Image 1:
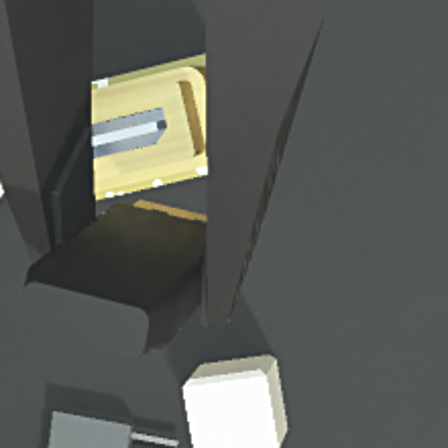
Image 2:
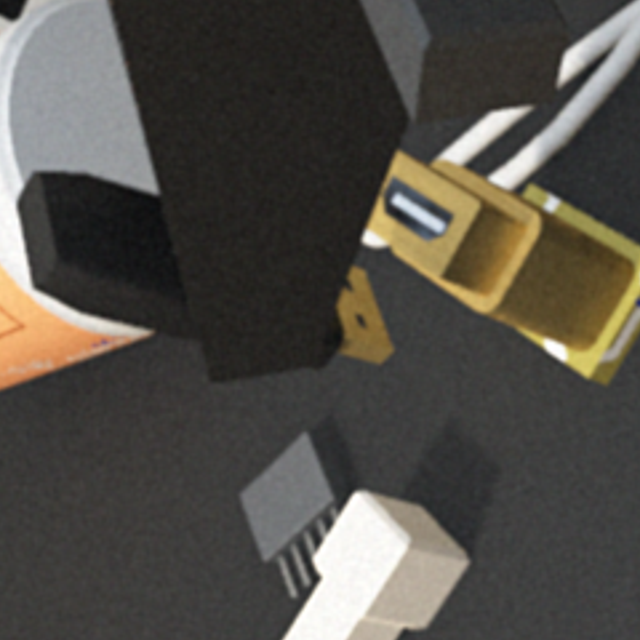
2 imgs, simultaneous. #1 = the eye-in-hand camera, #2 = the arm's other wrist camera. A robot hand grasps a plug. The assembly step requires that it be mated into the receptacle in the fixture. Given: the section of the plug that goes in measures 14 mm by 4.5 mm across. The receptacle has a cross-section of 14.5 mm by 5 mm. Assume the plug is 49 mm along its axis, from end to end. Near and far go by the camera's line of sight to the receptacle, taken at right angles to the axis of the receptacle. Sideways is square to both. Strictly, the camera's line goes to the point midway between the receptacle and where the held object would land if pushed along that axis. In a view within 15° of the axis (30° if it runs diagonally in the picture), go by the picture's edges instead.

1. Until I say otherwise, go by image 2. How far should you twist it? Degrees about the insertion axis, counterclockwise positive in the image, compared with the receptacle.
+25
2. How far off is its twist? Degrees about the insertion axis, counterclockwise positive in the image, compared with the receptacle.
-25
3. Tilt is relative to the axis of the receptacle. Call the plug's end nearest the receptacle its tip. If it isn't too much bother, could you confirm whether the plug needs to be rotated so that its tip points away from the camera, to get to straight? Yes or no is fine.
Yes
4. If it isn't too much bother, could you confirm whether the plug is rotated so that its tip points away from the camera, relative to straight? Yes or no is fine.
No
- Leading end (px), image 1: [184, 225]
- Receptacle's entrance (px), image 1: [119, 135]
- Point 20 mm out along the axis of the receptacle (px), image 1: [85, 142]
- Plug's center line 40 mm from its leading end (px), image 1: [105, 298]
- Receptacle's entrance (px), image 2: [414, 211]
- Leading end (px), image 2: [369, 320]
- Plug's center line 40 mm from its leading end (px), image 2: [104, 248]
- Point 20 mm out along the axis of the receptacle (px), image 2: [307, 162]
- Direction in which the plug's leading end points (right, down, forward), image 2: [0.80, 0.17, 0.57]
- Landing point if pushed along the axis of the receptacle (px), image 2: [391, 329]
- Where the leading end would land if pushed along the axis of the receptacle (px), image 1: [189, 222]
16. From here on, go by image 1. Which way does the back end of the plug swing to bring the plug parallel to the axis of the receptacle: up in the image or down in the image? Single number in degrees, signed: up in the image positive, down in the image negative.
6
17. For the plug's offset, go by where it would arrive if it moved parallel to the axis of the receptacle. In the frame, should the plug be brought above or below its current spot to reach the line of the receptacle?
Above
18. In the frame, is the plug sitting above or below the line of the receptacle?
Below
